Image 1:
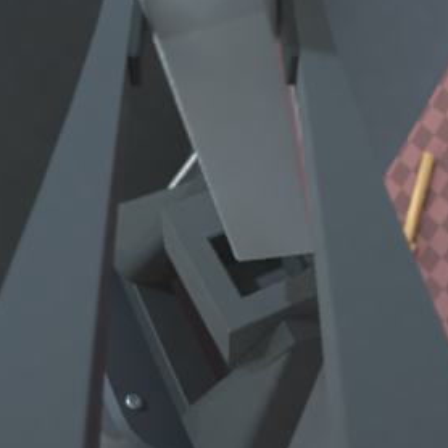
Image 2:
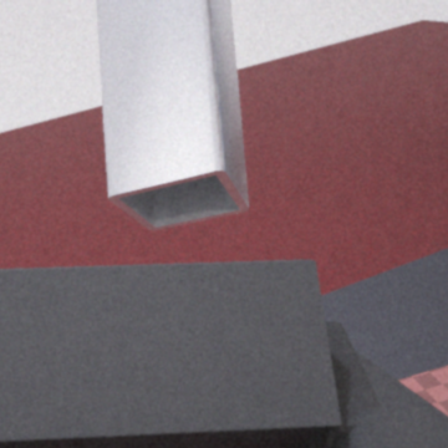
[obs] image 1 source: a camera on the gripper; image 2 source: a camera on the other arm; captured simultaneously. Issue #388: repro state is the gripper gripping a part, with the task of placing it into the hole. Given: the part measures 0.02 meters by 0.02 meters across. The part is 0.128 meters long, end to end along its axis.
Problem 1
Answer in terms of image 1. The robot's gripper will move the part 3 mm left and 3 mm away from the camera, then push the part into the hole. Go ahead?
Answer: Not yet. Tilt the part's back end 10° right and 5° away from the camera, pivoting on its tip. Twist it 25° counterclockwise, as seen from its back end. Then make that move, and push it straight in.

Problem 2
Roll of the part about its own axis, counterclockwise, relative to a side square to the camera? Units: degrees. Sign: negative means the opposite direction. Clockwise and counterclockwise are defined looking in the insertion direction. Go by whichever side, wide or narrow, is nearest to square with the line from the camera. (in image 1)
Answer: -9
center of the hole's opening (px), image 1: (259, 252)
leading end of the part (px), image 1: (274, 221)
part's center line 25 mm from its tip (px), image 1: (259, 166)
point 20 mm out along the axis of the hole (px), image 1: (262, 211)
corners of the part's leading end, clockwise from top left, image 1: (233, 192), (310, 182), (318, 251), (235, 261)
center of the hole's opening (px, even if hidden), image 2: (165, 314)
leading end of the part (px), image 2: (182, 204)
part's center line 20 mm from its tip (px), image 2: (174, 95)
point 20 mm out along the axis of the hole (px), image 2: (158, 206)
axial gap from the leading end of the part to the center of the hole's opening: 21 mm
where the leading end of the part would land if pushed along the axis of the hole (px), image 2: (191, 315)
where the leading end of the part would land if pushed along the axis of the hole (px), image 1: (269, 263)

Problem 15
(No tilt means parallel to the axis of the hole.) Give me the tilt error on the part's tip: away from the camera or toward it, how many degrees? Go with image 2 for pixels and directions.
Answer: Away from the camera, 12°

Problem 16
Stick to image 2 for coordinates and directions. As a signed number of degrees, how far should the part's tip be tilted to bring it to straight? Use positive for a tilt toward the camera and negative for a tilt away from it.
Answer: +12°
